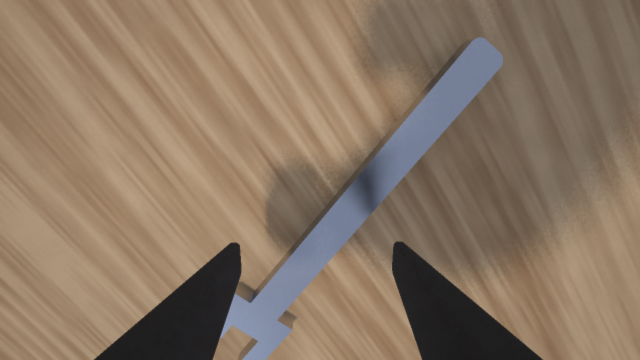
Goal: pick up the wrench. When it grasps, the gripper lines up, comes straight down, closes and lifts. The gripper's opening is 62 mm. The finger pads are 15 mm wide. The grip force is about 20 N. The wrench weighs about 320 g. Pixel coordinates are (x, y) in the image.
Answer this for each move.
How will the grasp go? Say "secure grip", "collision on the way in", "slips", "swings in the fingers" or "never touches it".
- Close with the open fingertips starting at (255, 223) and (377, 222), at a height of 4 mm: slips
